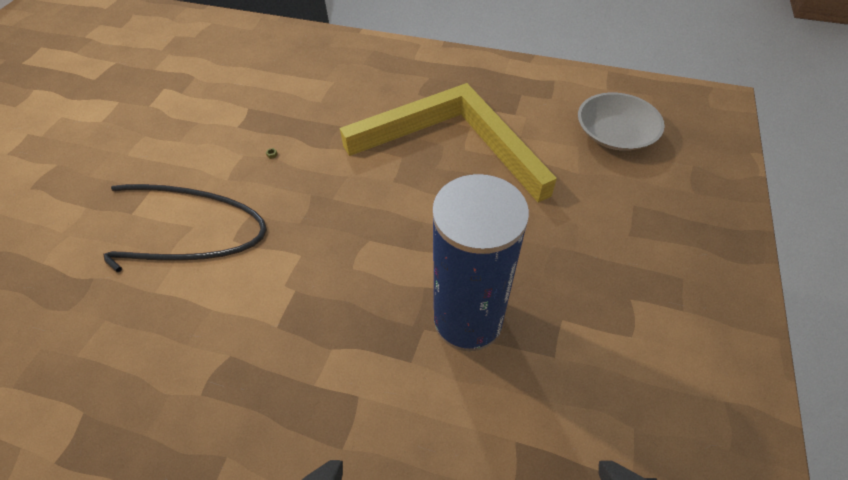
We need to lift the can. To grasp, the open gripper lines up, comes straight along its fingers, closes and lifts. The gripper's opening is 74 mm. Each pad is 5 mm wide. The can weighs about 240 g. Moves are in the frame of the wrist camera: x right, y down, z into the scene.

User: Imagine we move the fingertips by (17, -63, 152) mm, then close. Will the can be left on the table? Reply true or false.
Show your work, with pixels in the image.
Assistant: Open fingertips: (413, 245) and (537, 244)
Their height above the table: 105 mm
Way in: clear.
The fingers overlap it by 34 mm from their tips.
Width at the pads: 51 mm
Once gripped, the pads press on it about 5° from head-on.
Weight: about 240 g
Center of mass: (473, 273)
The pads can hold that.
Answer: false
